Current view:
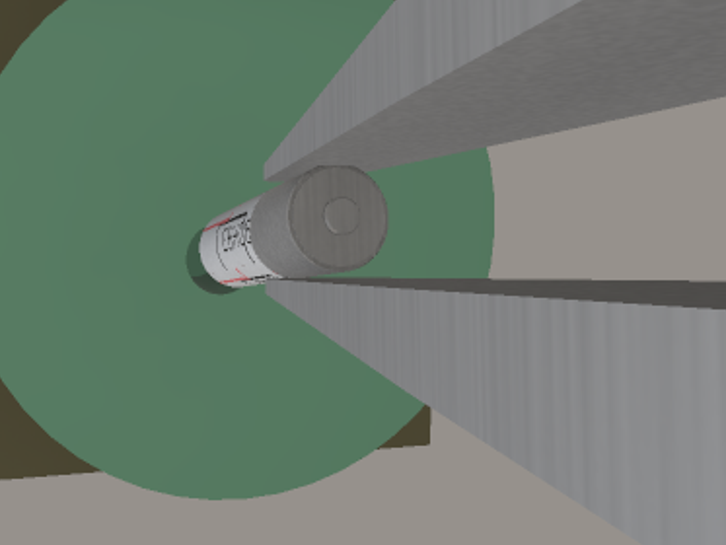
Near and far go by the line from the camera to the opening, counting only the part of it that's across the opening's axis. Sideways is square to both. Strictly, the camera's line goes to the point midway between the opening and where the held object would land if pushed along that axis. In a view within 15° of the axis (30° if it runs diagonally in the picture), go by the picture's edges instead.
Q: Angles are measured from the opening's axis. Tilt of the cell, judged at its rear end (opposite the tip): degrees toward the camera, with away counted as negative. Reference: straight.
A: 4°

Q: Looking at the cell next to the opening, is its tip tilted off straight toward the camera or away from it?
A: Its tip is tilted off away from the camera.

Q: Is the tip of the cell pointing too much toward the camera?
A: No

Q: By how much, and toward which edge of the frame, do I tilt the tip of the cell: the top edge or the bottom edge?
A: 10° toward the top edge

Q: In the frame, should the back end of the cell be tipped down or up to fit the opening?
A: down

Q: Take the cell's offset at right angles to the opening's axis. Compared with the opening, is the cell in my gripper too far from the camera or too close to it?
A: It's too close to the camera.

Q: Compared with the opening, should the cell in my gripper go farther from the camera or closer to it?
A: It should go farther from the camera.

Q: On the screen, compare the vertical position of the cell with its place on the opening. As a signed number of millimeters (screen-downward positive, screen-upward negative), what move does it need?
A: +2.9 mm
